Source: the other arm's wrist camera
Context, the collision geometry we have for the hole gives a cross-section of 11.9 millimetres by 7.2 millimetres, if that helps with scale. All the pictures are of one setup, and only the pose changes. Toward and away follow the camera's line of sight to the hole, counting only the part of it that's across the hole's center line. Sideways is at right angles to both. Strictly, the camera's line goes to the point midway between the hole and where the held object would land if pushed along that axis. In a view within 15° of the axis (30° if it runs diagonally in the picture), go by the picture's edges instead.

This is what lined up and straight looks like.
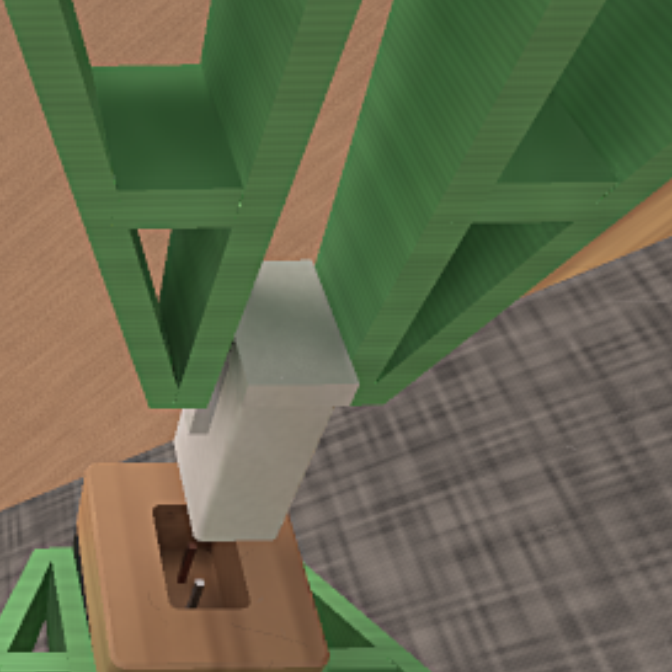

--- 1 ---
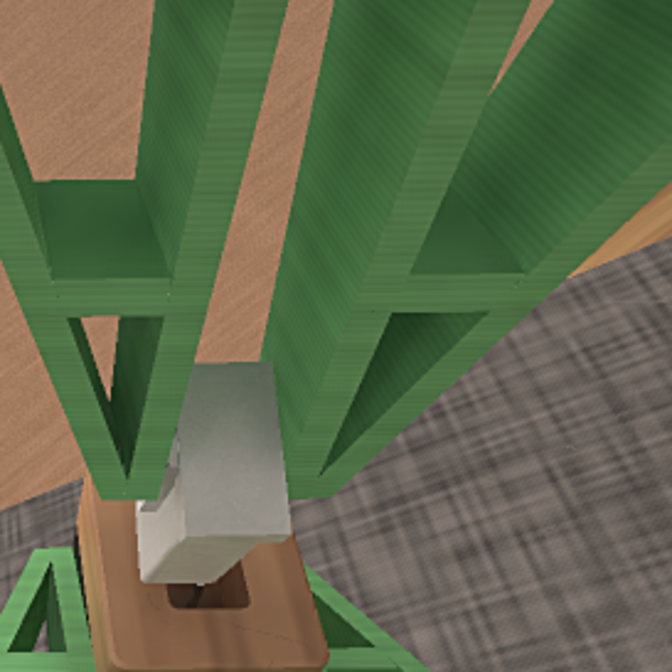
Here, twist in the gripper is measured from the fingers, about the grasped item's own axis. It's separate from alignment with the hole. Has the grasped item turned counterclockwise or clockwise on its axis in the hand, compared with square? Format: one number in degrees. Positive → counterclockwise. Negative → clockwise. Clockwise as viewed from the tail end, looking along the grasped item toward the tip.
0.2
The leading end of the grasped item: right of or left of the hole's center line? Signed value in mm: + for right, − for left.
-3.0
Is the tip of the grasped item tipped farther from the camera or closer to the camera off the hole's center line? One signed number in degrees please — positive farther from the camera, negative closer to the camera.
20.4
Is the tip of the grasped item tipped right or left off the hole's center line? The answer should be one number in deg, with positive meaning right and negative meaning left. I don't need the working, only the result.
-7.7
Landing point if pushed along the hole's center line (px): [164, 551]
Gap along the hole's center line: 4.4 mm

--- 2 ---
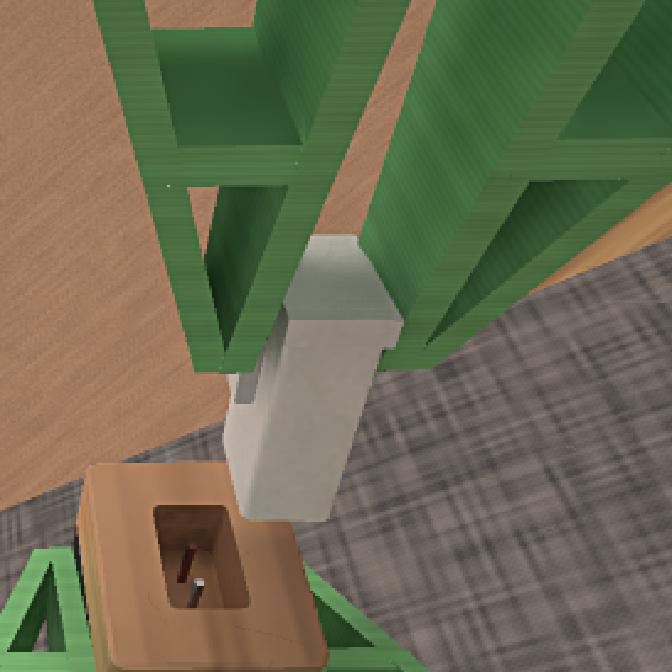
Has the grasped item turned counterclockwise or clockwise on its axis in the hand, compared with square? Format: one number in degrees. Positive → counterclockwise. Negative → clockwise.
-4.9
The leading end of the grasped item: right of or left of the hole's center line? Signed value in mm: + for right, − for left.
3.4
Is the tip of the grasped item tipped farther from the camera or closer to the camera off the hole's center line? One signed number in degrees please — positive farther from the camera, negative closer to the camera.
-9.9
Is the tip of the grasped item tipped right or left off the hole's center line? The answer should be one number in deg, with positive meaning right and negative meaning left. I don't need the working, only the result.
5.7
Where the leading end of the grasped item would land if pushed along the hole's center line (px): [240, 556]
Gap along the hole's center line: 10.7 mm

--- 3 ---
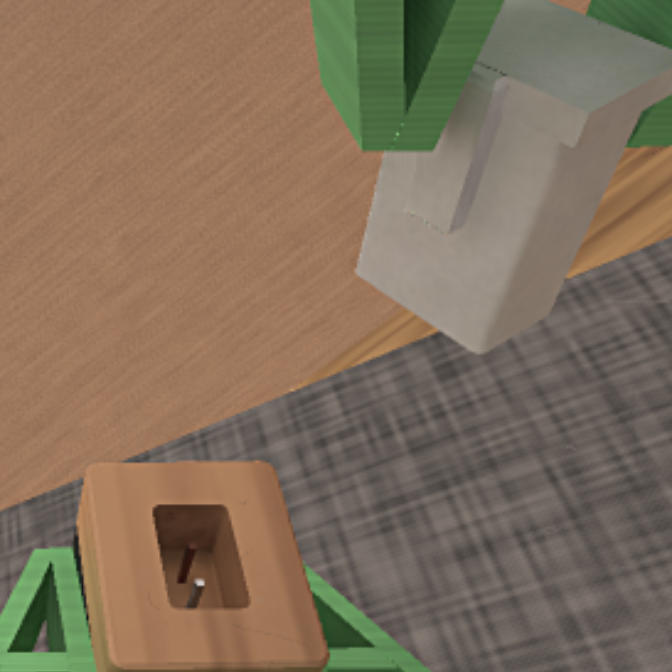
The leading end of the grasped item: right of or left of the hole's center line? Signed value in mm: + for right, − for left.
9.4
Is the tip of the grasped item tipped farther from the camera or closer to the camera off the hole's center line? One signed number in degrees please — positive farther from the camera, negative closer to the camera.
5.2
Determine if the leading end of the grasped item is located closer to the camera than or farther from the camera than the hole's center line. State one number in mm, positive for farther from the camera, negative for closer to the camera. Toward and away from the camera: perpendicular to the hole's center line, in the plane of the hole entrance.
8.1
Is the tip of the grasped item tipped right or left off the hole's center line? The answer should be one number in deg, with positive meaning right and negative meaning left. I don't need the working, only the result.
6.7
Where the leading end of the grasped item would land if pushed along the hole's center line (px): [327, 531]
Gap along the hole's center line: 27.0 mm
